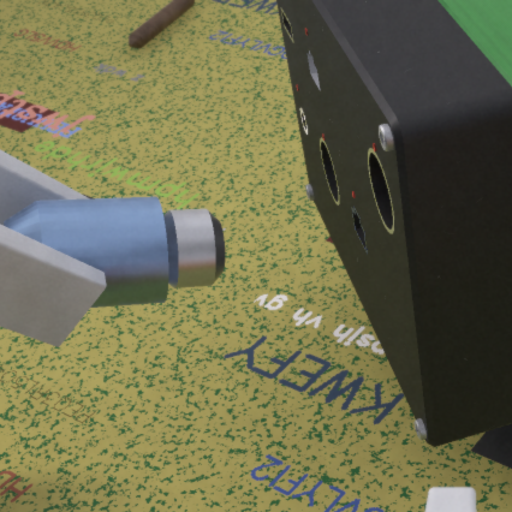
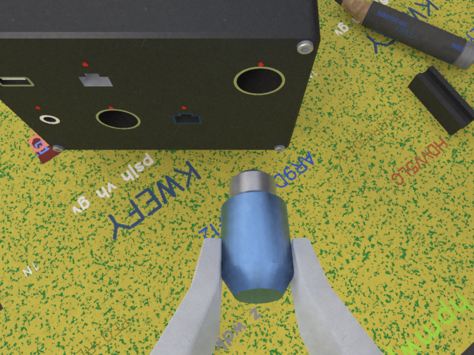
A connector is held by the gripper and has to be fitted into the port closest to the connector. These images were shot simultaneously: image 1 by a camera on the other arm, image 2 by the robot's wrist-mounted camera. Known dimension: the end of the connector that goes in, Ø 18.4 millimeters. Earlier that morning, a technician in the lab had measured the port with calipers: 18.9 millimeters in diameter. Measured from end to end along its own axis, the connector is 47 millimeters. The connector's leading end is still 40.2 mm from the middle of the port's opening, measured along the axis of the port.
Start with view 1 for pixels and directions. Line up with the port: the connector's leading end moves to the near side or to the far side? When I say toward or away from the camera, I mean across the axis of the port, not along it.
Near side
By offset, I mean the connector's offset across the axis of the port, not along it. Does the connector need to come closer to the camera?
Yes.
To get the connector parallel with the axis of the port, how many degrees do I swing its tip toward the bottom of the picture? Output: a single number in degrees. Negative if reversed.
-11
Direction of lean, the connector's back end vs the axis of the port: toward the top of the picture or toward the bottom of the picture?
Up
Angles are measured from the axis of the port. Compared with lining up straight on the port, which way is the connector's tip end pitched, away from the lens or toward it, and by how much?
Away from the lens, 10°
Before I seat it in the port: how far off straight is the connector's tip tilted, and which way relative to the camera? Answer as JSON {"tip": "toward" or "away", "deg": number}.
{"tip": "away", "deg": 10}
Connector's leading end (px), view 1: (219, 246)
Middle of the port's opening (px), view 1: (381, 191)
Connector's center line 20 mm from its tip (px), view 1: (133, 251)
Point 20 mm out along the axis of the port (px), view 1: (300, 211)
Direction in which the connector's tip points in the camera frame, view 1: [0.92, -0.08, 0.39]
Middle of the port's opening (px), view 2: (259, 81)
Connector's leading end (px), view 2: (252, 178)
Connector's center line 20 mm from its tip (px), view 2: (254, 223)
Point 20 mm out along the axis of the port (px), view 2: (260, 125)
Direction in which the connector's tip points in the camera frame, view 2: [-0.03, -0.83, 0.56]
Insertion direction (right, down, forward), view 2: [0.00, -0.94, 0.33]
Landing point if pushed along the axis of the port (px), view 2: (250, 90)
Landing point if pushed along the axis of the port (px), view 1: (380, 206)
